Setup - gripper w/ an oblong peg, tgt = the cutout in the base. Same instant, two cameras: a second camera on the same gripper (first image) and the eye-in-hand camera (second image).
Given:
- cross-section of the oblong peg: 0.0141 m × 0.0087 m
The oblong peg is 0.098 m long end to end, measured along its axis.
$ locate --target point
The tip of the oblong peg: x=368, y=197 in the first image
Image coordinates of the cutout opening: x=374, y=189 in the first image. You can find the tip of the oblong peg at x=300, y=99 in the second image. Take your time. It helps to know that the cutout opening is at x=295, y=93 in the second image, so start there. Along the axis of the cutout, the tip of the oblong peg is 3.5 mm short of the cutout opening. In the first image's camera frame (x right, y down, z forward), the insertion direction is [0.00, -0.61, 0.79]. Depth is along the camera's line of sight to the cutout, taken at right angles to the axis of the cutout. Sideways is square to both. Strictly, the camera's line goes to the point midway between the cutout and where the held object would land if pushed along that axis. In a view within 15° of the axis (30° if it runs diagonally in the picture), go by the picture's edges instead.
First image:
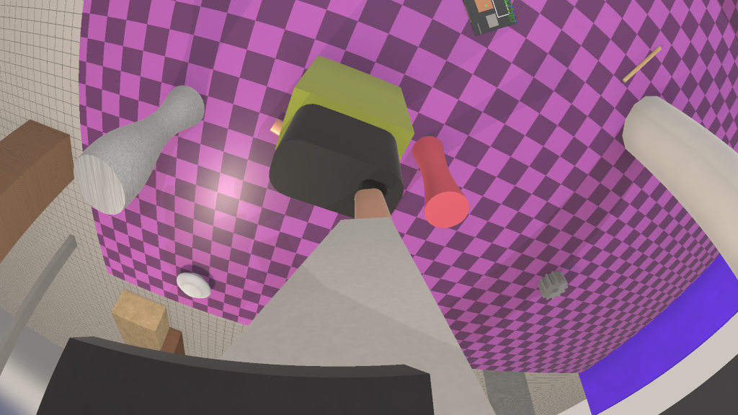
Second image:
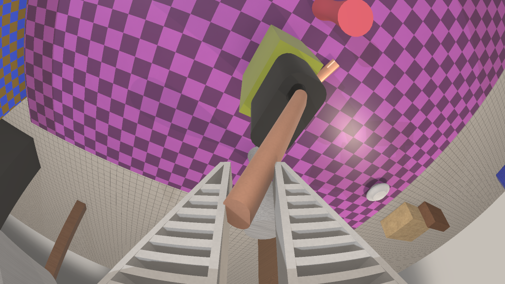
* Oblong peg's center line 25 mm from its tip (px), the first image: x=371, y=212
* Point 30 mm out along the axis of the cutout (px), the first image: x=374, y=229
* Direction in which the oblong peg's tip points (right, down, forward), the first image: [-0.05, -0.27, 0.96]
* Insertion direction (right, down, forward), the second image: [0.00, -0.61, 0.79]
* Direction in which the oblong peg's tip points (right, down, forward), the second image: [0.37, -0.51, 0.78]
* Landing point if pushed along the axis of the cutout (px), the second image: x=299, y=97
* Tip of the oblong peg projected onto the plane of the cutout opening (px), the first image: x=368, y=193

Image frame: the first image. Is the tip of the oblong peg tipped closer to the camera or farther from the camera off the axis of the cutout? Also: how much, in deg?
Farther, 22°

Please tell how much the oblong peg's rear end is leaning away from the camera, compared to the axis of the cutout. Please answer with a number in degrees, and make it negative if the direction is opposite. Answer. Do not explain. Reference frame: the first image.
-22

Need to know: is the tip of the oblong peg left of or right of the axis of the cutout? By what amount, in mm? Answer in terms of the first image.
Left, 3 mm

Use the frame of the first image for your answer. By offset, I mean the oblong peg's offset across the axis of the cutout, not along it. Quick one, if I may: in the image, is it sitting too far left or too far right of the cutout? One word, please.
left

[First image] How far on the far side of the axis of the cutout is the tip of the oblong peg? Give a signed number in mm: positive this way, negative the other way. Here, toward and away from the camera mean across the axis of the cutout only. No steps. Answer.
3

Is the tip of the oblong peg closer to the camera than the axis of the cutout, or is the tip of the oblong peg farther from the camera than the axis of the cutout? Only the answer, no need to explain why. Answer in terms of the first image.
Farther

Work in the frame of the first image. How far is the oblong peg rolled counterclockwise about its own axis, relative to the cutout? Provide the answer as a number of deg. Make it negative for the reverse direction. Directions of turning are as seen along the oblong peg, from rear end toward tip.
27

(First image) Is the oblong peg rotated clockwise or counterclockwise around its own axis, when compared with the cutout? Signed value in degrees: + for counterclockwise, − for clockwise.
27
